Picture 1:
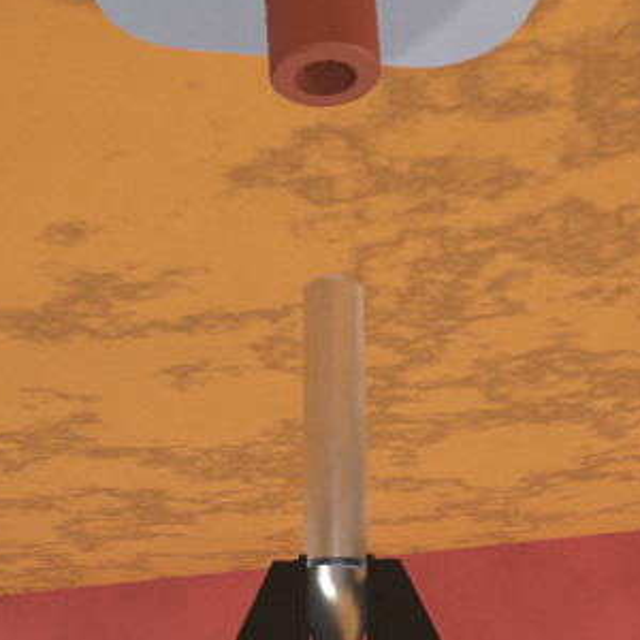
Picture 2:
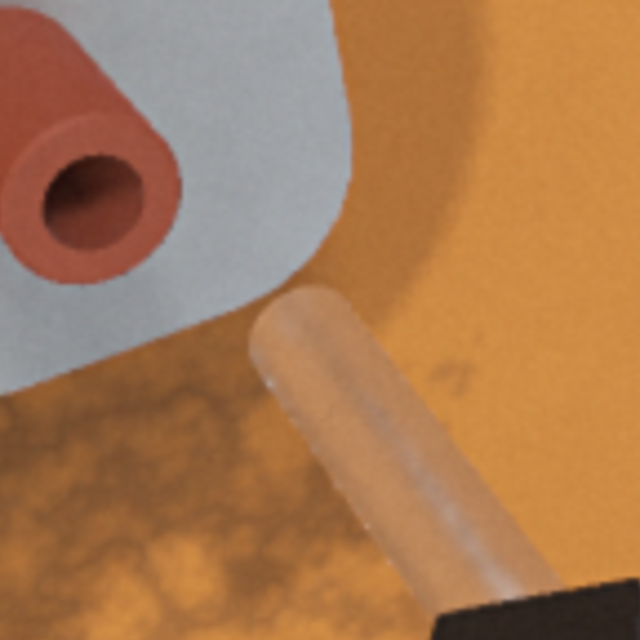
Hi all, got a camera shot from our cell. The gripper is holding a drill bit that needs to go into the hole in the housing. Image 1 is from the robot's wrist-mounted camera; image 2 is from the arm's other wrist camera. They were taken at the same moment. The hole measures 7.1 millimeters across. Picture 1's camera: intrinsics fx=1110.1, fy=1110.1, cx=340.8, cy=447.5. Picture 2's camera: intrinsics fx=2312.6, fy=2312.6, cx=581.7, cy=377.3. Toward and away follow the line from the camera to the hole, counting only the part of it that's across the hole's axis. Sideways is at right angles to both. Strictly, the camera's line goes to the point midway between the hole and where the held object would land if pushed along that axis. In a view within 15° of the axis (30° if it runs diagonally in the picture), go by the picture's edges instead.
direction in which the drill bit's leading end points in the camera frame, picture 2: [-0.47, -0.54, 0.70]
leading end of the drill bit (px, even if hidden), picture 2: (297, 328)
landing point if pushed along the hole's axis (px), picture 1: (320, 103)
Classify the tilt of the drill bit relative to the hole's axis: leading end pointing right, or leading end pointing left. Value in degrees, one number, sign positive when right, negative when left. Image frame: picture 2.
3
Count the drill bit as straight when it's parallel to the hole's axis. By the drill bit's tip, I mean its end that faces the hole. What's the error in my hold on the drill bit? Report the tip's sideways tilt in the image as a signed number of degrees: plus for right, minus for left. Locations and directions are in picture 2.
3°
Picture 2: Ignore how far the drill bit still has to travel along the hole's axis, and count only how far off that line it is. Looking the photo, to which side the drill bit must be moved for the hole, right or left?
Left
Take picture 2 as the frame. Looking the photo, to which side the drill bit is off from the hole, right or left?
Right
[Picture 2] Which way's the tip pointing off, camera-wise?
Toward the camera.
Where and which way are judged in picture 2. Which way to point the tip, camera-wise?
Away from the camera.
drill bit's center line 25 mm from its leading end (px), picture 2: (479, 578)
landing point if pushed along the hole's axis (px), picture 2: (162, 172)
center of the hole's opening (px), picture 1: (325, 78)
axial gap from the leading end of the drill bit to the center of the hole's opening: 22.7 mm
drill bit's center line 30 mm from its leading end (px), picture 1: (336, 552)
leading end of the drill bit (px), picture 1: (333, 285)
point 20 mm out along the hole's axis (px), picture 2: (204, 343)
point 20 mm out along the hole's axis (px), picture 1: (337, 244)
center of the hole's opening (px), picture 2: (94, 203)
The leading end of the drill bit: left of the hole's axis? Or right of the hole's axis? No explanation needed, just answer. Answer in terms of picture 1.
left
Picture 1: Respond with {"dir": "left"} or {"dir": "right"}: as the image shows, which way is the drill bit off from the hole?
{"dir": "left"}
